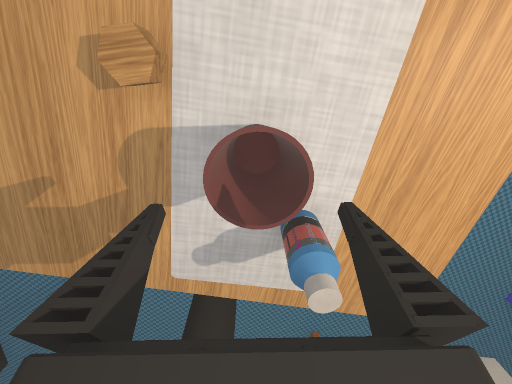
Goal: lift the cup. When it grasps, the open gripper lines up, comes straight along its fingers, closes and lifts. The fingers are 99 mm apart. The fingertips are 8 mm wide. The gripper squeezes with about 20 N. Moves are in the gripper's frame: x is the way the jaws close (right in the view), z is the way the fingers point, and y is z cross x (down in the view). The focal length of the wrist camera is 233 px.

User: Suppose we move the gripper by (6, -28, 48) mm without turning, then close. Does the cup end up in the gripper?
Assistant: No.

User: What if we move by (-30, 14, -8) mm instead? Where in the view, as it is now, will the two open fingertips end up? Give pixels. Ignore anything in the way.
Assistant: (115, 236) and (285, 234)

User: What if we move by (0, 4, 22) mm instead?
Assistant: (175, 186) and (328, 185)

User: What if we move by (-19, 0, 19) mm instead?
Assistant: (140, 186) and (300, 185)

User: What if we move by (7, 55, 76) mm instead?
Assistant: (207, 186) and (310, 185)
